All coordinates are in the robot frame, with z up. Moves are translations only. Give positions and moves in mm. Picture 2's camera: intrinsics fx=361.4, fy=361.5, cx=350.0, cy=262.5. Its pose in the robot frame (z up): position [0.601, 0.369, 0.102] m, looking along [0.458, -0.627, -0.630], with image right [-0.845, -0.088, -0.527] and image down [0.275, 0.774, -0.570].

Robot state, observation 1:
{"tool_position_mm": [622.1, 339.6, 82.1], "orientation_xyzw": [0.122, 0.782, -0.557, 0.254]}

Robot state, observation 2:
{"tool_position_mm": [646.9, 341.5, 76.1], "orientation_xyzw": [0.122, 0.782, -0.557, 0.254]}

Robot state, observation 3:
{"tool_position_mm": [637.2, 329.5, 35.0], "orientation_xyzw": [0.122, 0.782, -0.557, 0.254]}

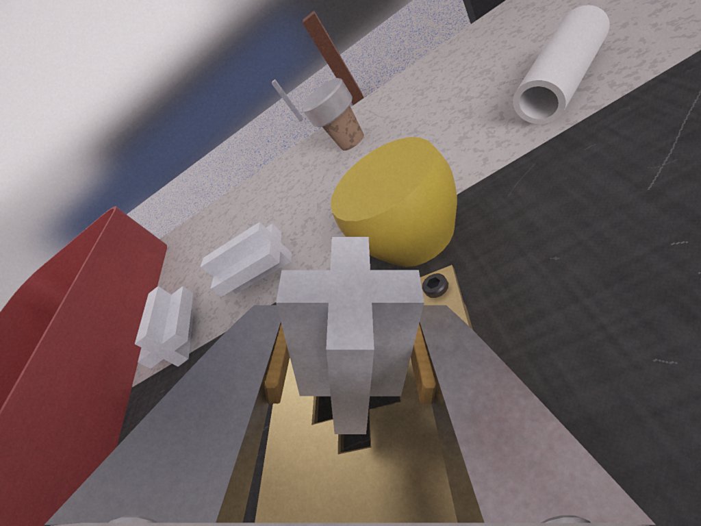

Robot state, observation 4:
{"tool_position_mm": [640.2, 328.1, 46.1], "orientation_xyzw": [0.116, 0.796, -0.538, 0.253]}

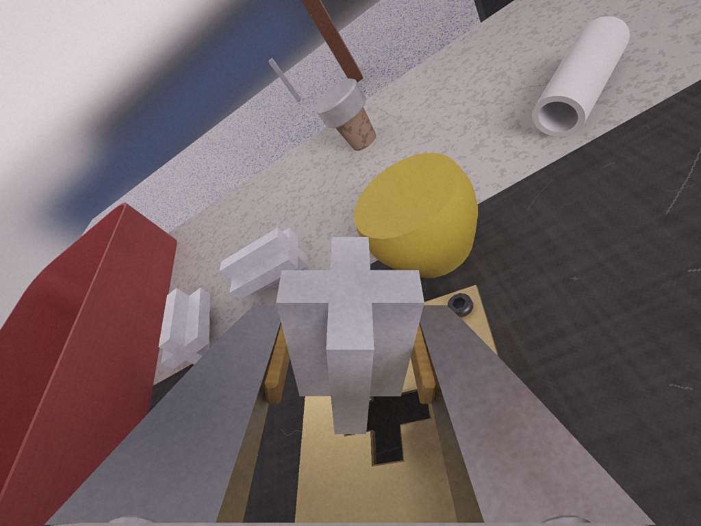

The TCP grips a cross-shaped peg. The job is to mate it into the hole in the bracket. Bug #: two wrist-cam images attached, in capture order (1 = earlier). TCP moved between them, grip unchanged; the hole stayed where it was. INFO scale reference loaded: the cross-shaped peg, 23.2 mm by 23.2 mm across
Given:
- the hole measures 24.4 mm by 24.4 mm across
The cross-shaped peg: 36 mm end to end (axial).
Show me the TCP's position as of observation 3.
[637.2, 329.5, 35.0]

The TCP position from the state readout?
[640.2, 328.1, 46.1]
